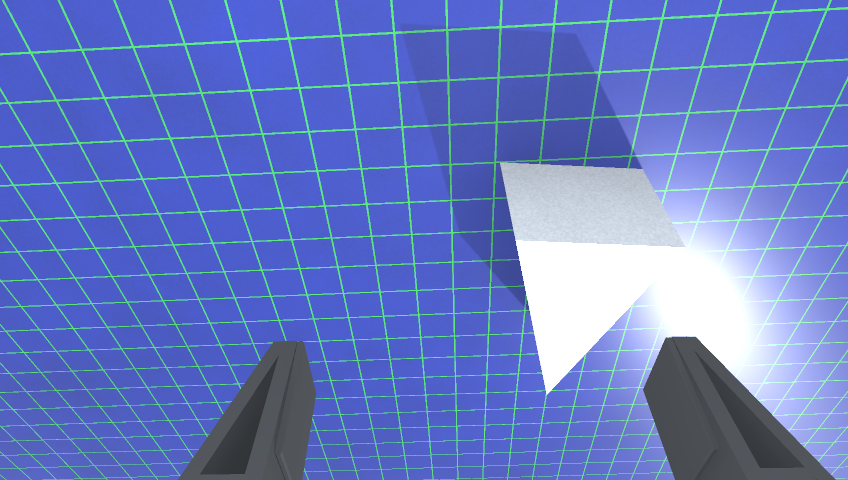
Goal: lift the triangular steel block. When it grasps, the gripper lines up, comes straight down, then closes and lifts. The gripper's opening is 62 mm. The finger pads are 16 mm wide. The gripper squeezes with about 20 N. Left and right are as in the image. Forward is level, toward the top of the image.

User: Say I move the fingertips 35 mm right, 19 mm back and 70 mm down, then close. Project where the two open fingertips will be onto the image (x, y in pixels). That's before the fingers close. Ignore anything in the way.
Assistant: (472, 210) and (679, 207)

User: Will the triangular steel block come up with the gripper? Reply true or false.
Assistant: true

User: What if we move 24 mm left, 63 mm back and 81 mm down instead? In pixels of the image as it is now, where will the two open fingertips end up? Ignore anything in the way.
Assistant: (301, 288) and (470, 286)
